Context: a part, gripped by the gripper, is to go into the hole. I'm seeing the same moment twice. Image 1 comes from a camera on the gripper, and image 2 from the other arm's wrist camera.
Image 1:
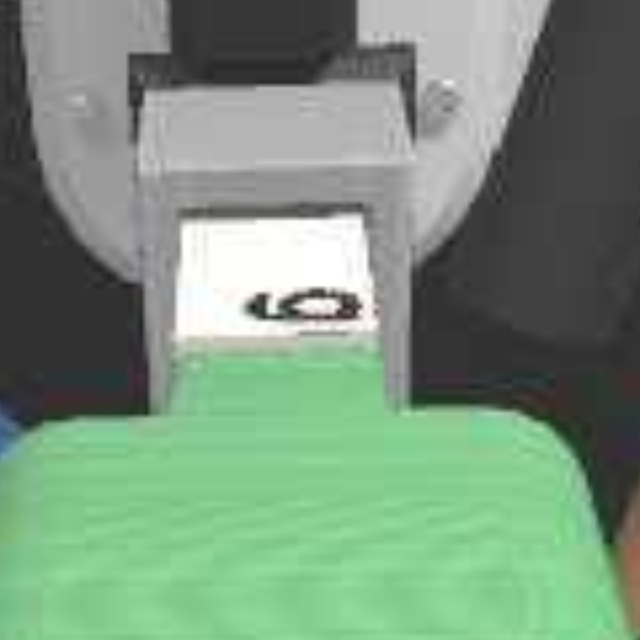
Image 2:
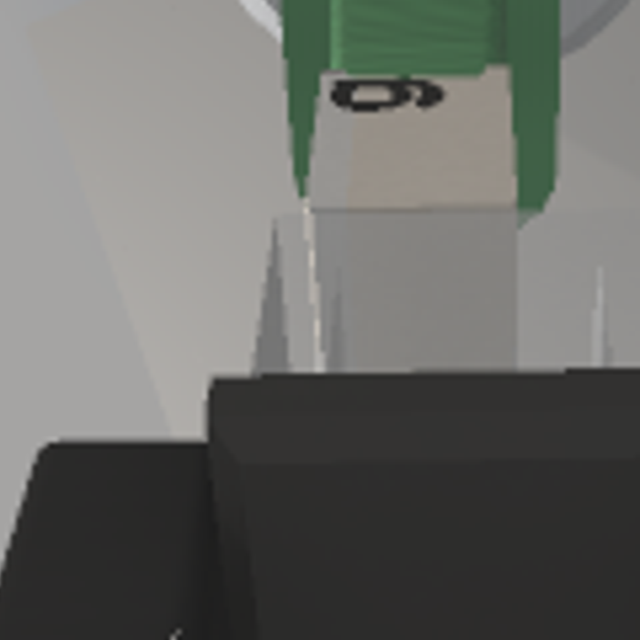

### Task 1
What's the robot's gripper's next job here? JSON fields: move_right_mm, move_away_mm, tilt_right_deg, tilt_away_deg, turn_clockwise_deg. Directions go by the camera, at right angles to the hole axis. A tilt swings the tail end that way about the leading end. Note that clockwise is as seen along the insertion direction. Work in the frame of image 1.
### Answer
{"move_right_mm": 0.2, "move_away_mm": 3.3, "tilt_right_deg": 0, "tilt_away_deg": 0, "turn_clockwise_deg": 0}
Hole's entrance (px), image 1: [276, 295]
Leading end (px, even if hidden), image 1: [274, 300]
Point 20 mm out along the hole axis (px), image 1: [279, 414]
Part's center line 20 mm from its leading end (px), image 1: [277, 429]
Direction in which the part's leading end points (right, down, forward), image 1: [0.02, -0.63, 0.78]
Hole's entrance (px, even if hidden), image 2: [469, 370]
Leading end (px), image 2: [414, 295]
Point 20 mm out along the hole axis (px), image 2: [466, 210]
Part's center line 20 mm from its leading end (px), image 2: [418, 152]
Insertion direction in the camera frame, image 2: [0.01, 0.63, -0.78]
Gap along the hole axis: 8.5 mm
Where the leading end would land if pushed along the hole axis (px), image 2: [412, 368]
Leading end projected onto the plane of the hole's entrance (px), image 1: [273, 254]
